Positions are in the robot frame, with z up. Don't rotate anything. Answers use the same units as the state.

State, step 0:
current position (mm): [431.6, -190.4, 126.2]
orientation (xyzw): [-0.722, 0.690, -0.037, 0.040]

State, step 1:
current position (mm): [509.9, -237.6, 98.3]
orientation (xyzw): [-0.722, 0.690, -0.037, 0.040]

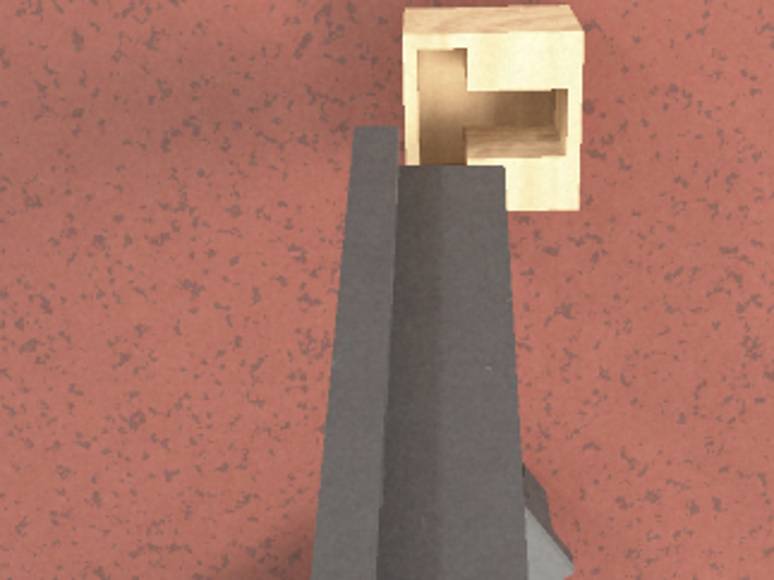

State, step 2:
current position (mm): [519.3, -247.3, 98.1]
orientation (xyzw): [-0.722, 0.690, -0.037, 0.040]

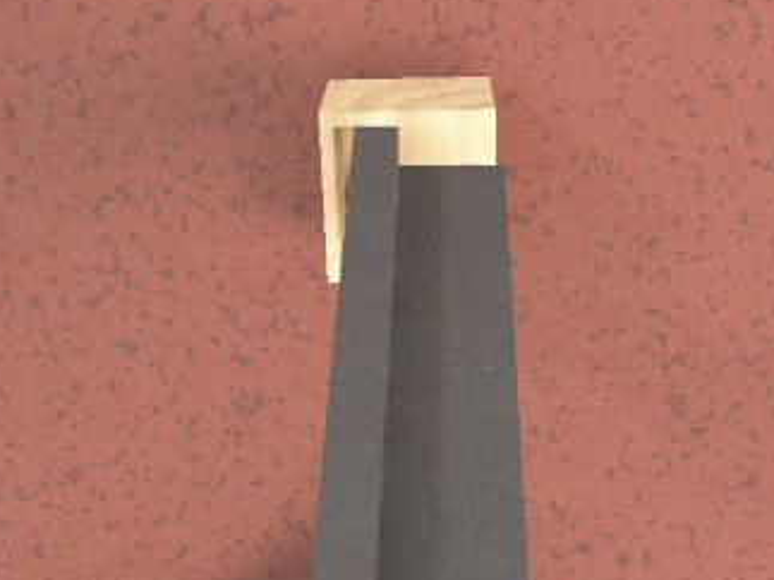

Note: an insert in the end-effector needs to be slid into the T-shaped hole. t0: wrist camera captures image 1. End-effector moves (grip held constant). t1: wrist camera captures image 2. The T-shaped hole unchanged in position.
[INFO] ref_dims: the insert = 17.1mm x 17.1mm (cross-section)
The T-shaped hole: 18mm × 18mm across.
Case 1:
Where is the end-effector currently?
[519.3, -247.3, 98.1]
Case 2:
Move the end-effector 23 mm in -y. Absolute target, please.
[519.3, -270.3, 98.1]
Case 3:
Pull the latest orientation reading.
[-0.722, 0.690, -0.037, 0.040]
